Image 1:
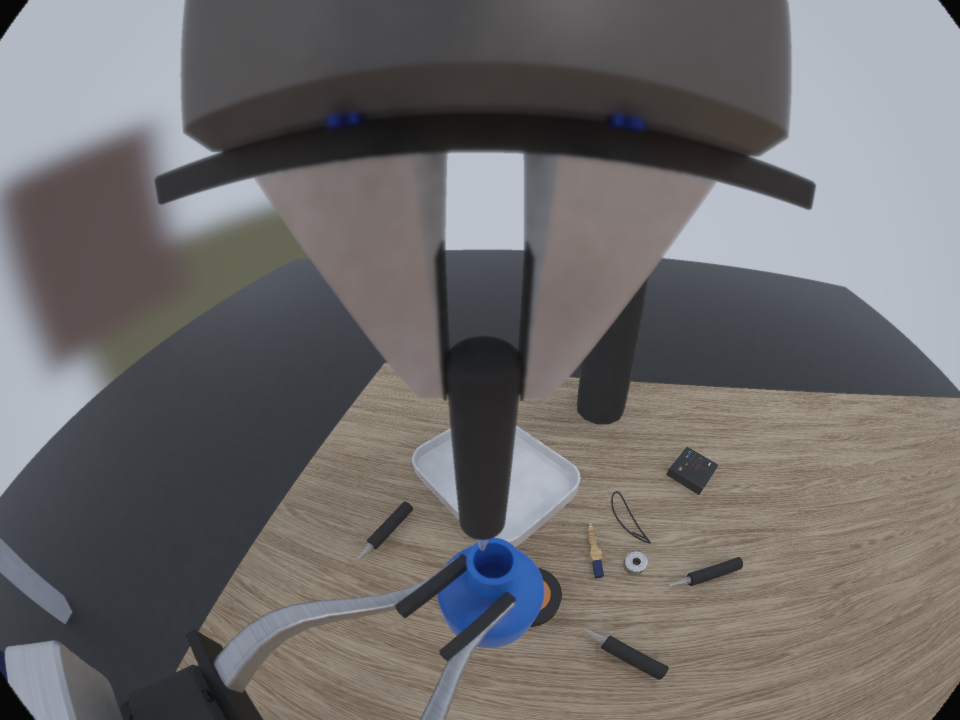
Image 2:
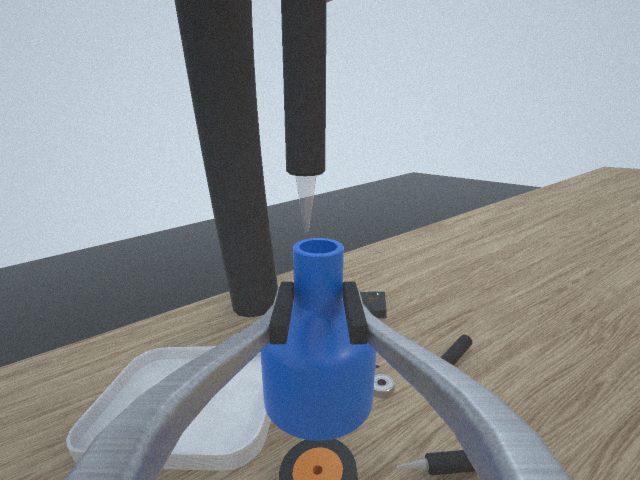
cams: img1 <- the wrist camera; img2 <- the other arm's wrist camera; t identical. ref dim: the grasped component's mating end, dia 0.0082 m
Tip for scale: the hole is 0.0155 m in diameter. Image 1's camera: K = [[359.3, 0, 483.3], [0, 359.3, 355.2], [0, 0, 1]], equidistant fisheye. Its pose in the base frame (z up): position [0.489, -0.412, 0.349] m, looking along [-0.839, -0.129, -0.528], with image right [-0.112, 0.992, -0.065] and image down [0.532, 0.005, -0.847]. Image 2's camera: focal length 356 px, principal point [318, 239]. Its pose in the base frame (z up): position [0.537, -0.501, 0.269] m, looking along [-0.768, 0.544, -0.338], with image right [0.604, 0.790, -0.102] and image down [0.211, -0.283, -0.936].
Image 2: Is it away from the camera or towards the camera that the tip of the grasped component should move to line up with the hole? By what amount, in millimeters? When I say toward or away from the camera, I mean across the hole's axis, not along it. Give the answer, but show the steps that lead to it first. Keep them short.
Image 2: tip at [306, 232], hole at [318, 246]
Image 1: tip at [482, 548], hole at [493, 560]
Let g be the gap along the axis, d the offset away from image 2's camera, and s the offset to the right in image 2
s ≈ -4.7 mm
In image 2 it looks 5.6 mm out along the axis: 0.93 g + 0.36 d + 0.01 s = 5.6
In image 1 it looks -4.4 mm across the axis (right is positive): 0.61 d + 0.79 s = -4.4
Solving: g = 6.5 mm, d = -1.1 mm
=> Away, 1.1 mm
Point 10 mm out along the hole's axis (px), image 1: [494, 550]
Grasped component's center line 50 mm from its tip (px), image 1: [482, 474]
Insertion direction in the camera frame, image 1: [-0.01, 0.81, 0.59]
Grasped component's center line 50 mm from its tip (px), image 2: [304, 95]
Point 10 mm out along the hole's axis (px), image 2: [318, 222]
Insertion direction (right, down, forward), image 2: [0.00, 0.94, 0.34]
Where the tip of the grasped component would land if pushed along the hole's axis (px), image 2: [306, 247]
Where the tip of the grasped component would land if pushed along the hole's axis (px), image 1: [482, 555]
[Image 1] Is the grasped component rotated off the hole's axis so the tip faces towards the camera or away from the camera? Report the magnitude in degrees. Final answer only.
0°
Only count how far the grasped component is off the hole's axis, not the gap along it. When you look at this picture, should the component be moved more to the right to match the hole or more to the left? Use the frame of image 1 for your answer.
right
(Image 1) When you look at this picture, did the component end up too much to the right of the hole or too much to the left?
left
